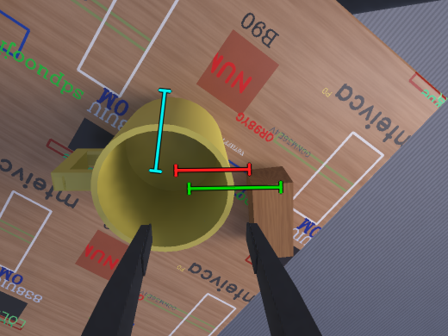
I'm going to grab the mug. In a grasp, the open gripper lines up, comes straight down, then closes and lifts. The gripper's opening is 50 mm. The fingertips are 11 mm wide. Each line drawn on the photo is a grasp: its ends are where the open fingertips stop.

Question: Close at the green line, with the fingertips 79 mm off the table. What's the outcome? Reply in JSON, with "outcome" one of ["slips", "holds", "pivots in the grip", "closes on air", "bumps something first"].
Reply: {"outcome": "closes on air"}
